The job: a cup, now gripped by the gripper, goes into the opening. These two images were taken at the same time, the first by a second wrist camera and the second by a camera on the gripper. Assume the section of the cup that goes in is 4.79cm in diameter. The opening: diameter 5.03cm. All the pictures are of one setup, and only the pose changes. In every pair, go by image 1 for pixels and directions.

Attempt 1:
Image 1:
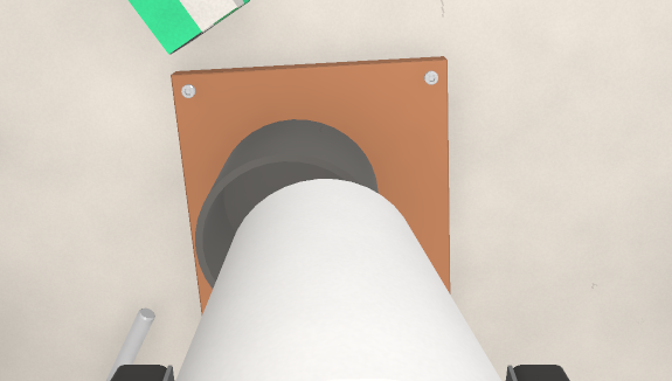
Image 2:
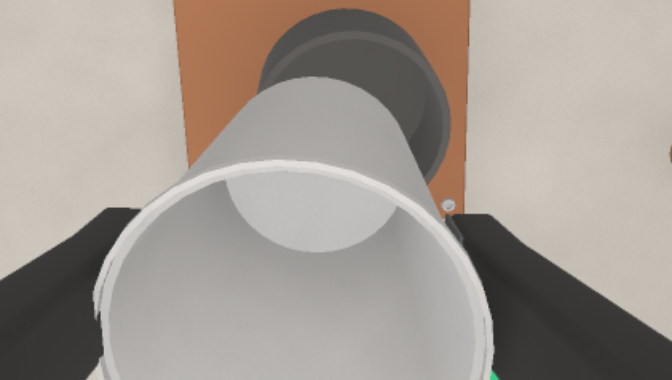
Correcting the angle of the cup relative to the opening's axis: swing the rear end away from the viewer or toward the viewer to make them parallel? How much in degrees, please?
0 deg
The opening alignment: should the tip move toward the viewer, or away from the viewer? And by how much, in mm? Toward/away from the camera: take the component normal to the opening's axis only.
away, 5.2 mm
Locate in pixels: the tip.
[323, 267]
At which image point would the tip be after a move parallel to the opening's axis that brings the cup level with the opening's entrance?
[325, 231]
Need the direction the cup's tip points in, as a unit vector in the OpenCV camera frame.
[-0.07, -0.25, 0.97]

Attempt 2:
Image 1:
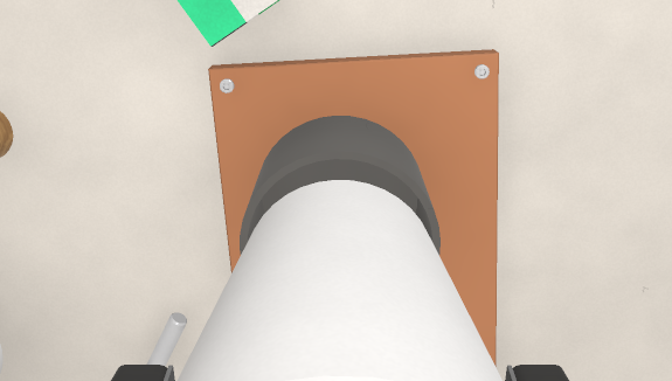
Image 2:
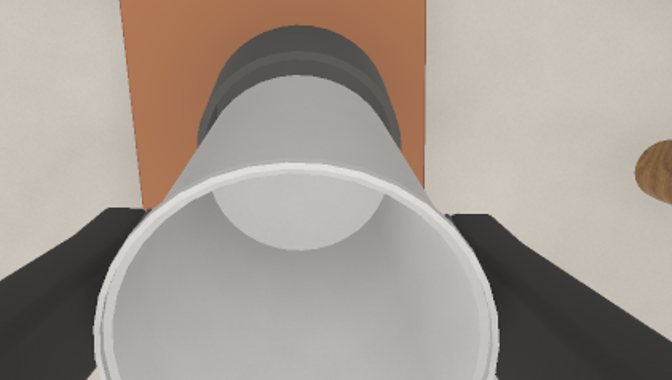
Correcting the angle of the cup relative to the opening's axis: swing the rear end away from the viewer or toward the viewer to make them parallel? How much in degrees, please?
0 deg
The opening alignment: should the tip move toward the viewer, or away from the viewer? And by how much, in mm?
0.0 mm
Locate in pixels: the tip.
[340, 268]
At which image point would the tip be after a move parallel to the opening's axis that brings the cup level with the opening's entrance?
[340, 246]
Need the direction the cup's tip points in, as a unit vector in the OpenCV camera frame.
[0.00, -0.25, 0.97]

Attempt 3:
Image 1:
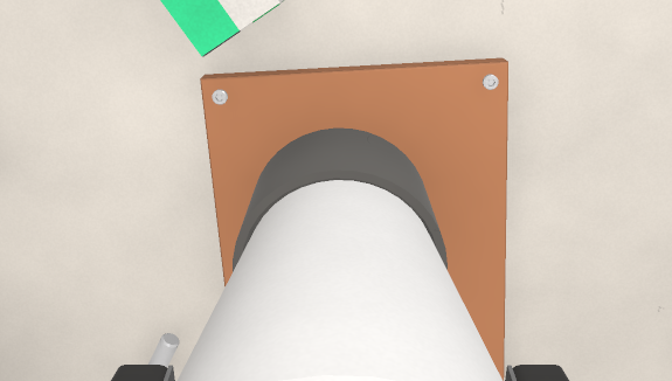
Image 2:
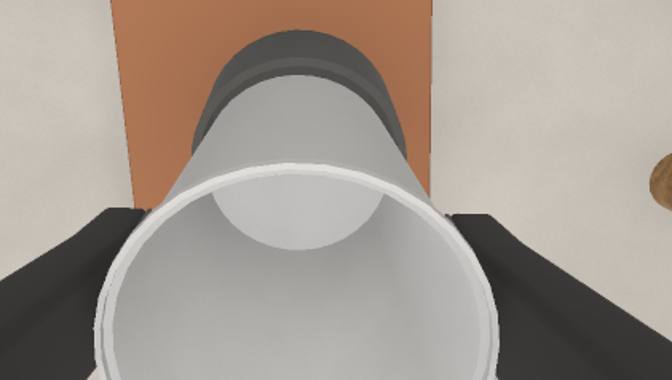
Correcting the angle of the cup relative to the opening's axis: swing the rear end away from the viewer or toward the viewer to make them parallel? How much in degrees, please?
0 deg
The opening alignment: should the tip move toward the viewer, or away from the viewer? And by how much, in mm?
away, 0.9 mm
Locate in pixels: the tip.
[340, 268]
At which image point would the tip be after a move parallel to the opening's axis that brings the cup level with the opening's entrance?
[340, 267]
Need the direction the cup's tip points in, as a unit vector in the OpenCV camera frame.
[0.00, -0.25, 0.97]

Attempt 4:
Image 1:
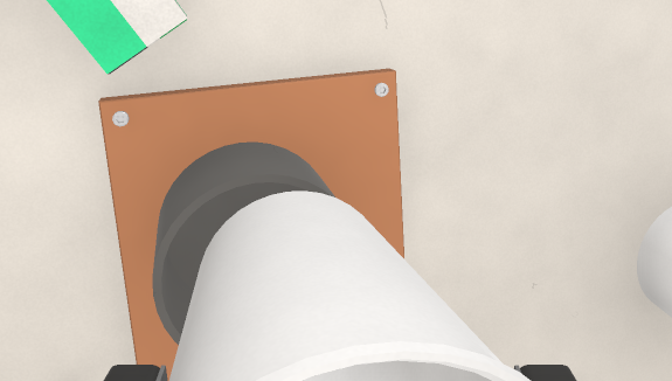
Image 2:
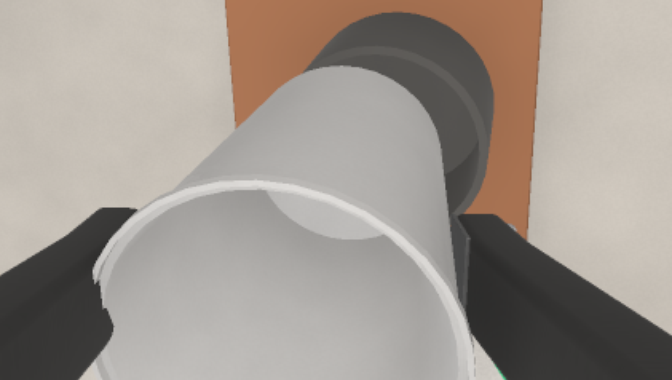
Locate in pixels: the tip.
[294, 281]
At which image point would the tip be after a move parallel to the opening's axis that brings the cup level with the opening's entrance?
[290, 270]
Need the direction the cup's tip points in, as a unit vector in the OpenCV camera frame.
[-0.19, -0.18, 0.97]

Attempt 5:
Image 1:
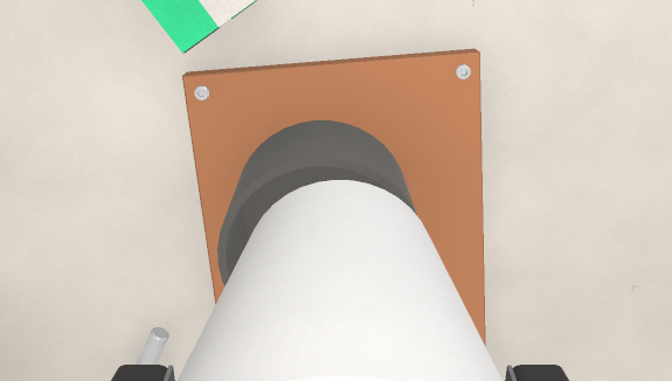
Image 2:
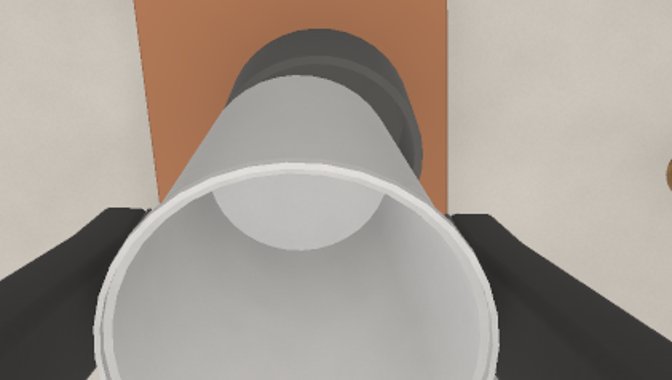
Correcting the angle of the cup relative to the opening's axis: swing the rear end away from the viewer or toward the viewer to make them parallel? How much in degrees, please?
0 deg
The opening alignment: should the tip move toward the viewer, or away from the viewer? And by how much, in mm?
0.0 mm
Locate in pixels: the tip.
[340, 268]
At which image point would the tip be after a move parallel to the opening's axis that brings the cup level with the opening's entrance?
[339, 255]
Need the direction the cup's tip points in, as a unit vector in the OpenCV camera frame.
[0.00, -0.25, 0.97]
